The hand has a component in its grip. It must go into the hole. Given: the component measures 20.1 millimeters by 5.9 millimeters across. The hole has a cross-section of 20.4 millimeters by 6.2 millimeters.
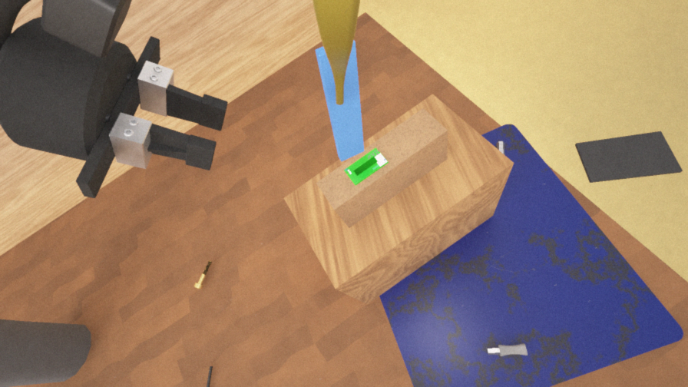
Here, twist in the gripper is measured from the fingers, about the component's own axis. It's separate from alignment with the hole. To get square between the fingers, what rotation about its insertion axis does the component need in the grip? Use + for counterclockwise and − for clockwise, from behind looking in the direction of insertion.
-26.5°
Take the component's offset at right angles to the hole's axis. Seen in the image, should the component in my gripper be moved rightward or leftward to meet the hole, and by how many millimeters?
Rightward, 6 mm
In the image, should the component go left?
No
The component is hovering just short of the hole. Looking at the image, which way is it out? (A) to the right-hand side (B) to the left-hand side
B
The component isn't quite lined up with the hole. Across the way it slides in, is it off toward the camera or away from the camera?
away
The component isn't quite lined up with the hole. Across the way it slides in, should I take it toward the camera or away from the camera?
toward
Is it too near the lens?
No
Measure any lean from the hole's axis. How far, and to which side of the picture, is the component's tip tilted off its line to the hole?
10.0° to the left
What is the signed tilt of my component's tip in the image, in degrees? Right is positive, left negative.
-10.0°
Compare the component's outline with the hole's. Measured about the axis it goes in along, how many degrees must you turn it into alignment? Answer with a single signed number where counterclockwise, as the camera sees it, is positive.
+5.7 degrees
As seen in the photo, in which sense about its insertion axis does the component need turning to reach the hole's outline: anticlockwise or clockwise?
anticlockwise
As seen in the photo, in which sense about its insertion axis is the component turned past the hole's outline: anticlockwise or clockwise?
clockwise
